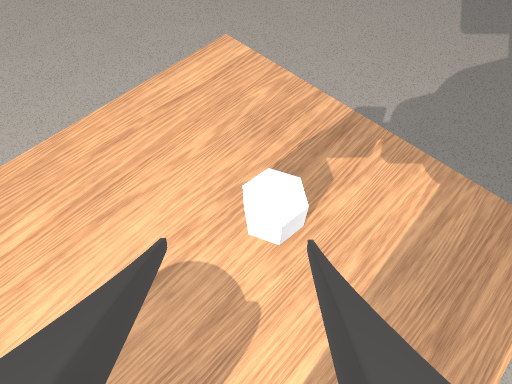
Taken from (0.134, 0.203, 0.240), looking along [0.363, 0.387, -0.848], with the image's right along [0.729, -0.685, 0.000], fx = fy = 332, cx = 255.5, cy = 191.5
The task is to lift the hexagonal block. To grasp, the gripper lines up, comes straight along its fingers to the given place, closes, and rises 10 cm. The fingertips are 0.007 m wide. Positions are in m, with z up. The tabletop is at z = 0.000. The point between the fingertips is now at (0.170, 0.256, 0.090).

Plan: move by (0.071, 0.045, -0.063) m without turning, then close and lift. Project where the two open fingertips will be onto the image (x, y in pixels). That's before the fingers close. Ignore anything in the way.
(226, 178) and (314, 179)

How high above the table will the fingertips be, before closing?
0.027 m

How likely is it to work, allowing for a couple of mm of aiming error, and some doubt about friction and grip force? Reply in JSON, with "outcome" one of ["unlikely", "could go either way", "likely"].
{"outcome": "could go either way"}

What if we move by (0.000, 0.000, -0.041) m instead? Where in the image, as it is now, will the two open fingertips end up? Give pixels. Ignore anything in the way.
(182, 271) and (298, 272)

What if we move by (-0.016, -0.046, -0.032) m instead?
(208, 352) and (346, 353)

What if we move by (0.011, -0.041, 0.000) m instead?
(240, 290) and (392, 291)

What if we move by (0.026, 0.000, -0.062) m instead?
(219, 255) and (321, 256)

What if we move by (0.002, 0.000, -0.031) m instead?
(182, 262) and (302, 263)

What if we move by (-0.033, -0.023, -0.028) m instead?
(152, 340) and (290, 341)

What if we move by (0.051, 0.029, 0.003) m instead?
(210, 149) and (330, 150)
